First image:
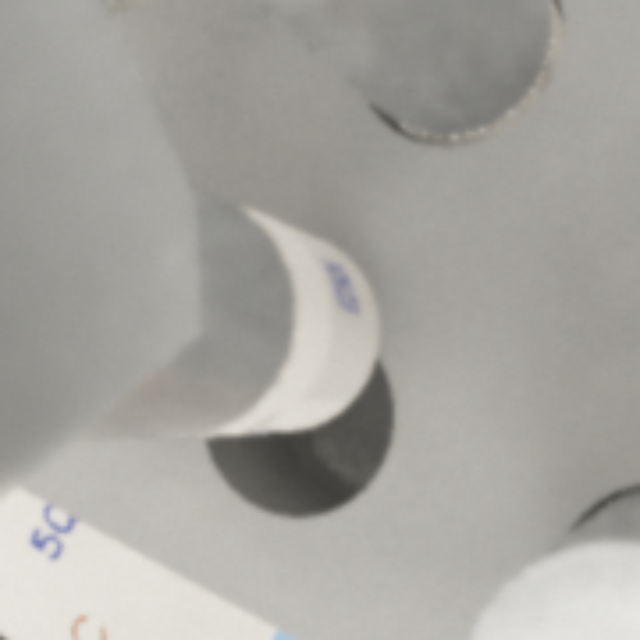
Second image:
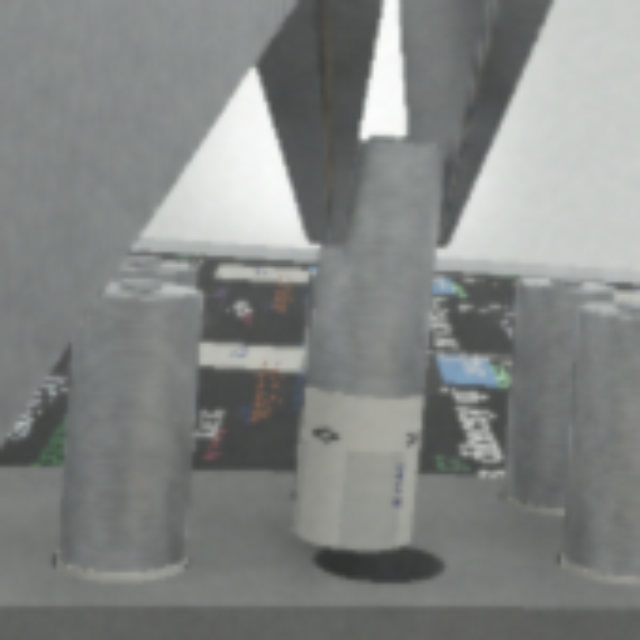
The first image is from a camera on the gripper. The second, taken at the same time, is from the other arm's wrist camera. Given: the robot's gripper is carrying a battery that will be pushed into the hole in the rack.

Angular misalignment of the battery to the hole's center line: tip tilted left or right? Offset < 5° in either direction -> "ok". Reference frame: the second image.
ok
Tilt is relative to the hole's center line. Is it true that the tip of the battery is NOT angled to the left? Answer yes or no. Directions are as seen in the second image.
no
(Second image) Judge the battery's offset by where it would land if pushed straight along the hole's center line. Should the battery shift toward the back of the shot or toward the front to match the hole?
Toward the front
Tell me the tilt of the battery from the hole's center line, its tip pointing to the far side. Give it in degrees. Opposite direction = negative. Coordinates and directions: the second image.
-1
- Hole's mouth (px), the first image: [295, 415]
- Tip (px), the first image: [286, 332]
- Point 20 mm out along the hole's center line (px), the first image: [216, 417]
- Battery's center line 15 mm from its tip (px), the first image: [232, 323]
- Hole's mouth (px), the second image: [379, 562]
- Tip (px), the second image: [351, 535]
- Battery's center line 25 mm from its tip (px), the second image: [364, 393]
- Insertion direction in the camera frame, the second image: [-0.06, 1.00, -0.03]
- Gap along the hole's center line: 2.2 mm
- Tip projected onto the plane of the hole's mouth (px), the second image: [350, 548]
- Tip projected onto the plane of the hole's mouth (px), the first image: [293, 333]
